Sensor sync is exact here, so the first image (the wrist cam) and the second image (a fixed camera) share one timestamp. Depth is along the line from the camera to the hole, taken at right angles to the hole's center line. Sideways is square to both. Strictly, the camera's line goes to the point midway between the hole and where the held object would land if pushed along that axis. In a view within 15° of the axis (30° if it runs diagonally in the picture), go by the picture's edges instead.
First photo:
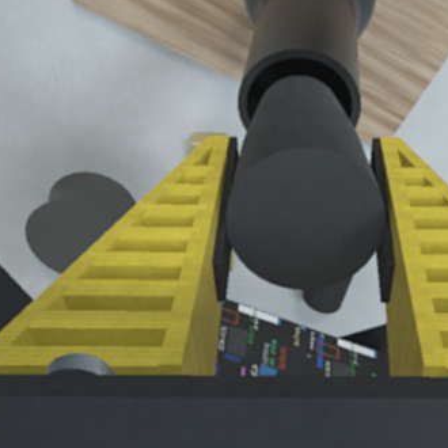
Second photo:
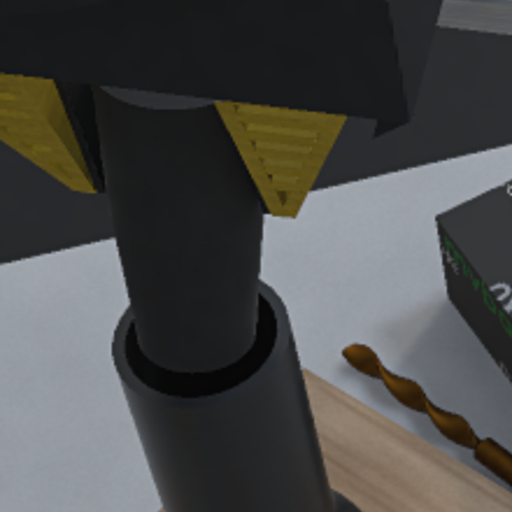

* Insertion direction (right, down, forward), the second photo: [0.00, 0.65, 0.76]
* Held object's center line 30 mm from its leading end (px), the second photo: x=183, y=146

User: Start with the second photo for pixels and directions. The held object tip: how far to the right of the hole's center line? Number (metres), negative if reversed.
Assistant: -0.0004
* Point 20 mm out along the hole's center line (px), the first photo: x=293, y=167
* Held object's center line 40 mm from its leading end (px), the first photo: x=305, y=212

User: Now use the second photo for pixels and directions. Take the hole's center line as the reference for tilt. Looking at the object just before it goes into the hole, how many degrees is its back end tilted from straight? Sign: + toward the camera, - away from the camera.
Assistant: -8.1°

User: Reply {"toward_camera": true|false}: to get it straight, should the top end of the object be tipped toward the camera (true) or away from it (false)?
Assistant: {"toward_camera": true}
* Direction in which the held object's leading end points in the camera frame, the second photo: [-0.09, 0.78, 0.62]
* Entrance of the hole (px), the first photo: x=299, y=106
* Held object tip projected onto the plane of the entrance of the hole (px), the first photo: x=299, y=111
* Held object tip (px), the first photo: x=298, y=115
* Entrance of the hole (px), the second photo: x=201, y=336
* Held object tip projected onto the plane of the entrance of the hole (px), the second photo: x=199, y=341
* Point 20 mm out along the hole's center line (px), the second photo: x=172, y=235
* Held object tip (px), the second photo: x=197, y=333
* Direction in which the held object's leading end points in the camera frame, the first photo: [-0.04, -0.41, 0.91]

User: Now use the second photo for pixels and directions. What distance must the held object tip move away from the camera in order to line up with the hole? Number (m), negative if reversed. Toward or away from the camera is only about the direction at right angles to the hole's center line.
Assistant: 0.0007

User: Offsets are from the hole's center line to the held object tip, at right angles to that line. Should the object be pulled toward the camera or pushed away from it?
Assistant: pushed
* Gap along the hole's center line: 0.0016 m

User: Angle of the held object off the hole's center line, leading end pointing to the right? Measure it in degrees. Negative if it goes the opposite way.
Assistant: -8.7

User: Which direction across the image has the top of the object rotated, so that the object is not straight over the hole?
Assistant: Right

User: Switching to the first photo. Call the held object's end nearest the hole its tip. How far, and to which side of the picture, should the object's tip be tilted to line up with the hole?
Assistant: 2.8° to the right

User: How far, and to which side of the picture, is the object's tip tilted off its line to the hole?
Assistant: 2.8° to the left
